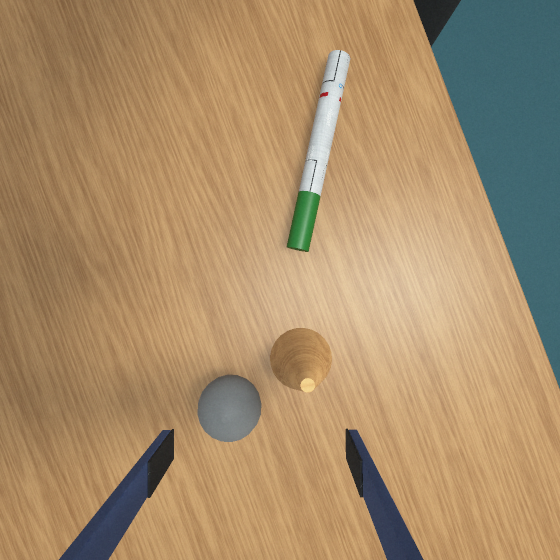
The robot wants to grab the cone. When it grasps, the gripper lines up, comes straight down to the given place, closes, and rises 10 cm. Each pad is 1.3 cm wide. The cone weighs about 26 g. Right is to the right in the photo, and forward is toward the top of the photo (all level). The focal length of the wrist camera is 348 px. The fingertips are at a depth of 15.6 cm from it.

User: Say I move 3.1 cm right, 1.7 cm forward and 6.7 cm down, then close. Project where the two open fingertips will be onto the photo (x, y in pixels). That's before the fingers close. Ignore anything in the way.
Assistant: [254, 368] and [374, 368]

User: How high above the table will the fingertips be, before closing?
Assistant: 3.3 cm

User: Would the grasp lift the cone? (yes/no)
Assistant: yes
